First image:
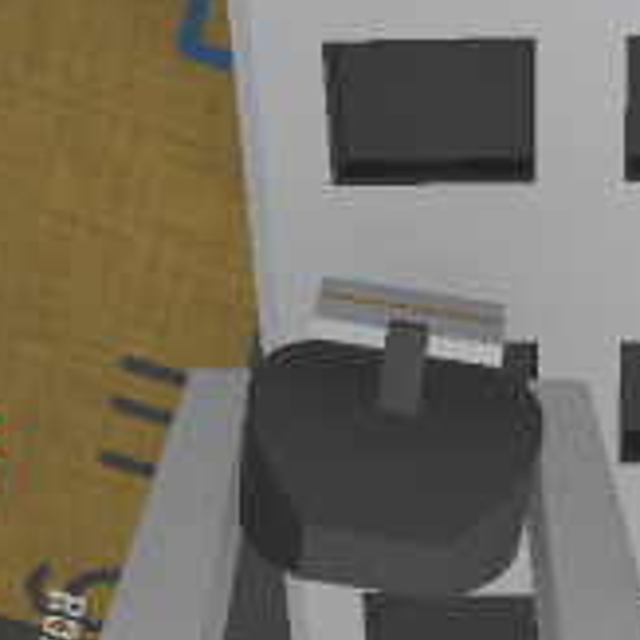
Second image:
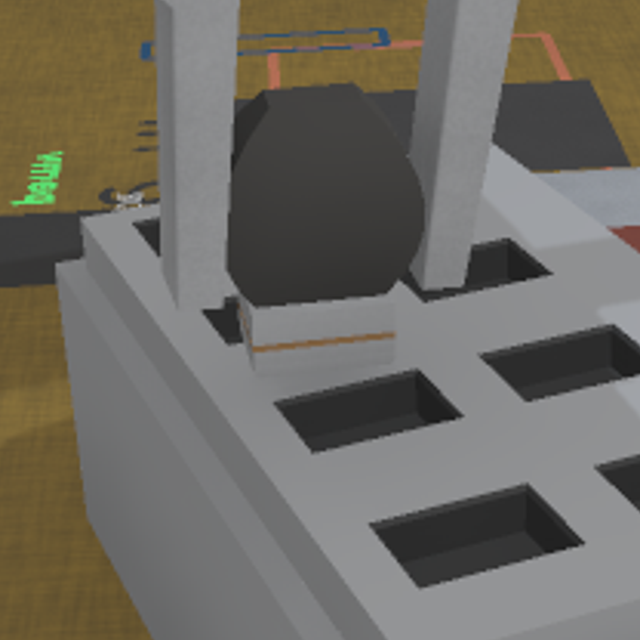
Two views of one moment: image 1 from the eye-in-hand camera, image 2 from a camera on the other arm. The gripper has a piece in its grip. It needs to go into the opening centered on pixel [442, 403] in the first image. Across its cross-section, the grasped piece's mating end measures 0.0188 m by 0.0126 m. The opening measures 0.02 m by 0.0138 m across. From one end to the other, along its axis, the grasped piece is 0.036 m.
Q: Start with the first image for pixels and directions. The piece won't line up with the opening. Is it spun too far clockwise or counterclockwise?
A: It's spun 11° too far clockwise.
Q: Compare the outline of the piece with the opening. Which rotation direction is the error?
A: Clockwise
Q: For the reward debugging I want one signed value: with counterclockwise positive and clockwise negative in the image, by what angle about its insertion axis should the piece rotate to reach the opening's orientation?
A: 11°
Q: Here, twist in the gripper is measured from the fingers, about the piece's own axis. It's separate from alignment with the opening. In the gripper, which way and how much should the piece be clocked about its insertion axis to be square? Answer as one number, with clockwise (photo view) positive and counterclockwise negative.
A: -6°
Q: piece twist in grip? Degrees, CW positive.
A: +6°
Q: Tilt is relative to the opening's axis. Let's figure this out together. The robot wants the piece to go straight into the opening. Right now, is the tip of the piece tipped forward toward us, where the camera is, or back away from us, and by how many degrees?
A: Forward toward us, 4 degrees.
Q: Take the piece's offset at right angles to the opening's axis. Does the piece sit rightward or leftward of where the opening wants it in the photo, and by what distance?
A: Leftward, 5.0 mm
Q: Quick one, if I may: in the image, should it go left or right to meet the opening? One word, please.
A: right
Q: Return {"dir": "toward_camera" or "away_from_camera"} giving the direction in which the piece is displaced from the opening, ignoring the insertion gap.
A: {"dir": "toward_camera"}
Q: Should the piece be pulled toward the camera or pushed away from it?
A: pushed
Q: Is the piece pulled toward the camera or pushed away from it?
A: pulled
